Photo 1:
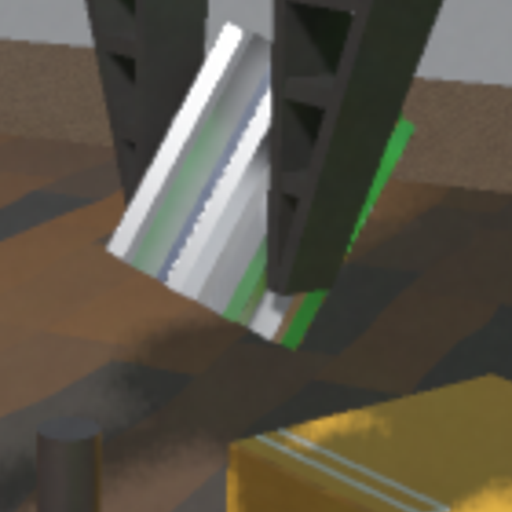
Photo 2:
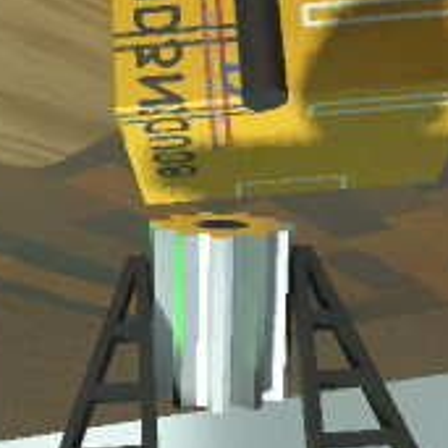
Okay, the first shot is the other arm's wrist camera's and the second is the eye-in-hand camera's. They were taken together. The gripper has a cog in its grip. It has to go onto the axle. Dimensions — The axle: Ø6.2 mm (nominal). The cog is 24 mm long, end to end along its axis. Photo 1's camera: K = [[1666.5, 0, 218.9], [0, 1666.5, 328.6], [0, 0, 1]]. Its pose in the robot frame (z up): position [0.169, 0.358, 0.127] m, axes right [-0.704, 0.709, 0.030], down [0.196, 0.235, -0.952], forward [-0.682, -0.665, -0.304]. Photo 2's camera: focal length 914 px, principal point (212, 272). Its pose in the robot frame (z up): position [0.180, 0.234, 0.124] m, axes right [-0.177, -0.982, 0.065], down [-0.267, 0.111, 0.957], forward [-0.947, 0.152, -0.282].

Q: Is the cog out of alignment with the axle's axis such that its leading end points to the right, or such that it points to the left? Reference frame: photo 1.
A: left
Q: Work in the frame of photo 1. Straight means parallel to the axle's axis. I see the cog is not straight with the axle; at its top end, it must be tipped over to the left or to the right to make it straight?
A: It must be tipped to the left.
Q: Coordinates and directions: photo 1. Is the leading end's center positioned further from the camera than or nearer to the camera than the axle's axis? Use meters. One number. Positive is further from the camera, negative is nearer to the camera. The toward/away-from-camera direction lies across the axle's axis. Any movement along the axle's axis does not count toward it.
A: 0.0002
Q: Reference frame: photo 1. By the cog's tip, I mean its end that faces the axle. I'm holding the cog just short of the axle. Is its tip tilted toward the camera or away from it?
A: Toward the camera.
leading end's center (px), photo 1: (201, 299)
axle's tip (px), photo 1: (69, 428)
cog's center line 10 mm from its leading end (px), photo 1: (251, 206)
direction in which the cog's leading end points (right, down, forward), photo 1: [-0.47, 0.88, 0.05]
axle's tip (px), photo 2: (265, 100)
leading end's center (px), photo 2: (221, 224)
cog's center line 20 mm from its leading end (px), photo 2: (219, 362)
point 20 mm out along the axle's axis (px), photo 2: (278, 244)
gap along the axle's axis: 0.0132 m
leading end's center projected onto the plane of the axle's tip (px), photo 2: (215, 137)
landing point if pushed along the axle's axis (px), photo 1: (197, 429)
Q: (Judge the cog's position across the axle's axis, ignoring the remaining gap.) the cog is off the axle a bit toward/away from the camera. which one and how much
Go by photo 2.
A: away, 10.2 mm
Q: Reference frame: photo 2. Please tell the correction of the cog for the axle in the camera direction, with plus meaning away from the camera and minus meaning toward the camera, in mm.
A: -10.2 mm
